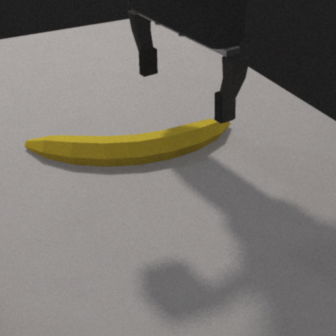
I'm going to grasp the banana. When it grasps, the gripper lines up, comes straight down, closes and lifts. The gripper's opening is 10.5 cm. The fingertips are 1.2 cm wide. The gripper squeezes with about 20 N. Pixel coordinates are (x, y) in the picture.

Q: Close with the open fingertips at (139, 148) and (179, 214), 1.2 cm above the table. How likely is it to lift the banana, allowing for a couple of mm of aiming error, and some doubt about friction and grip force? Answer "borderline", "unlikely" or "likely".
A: unlikely
